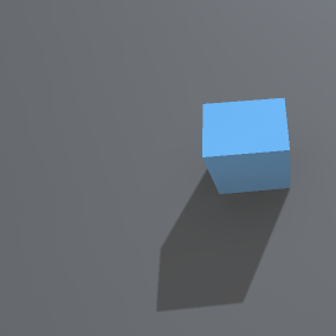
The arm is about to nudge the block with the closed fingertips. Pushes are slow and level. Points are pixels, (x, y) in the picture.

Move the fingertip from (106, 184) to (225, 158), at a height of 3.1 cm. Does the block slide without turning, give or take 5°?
No
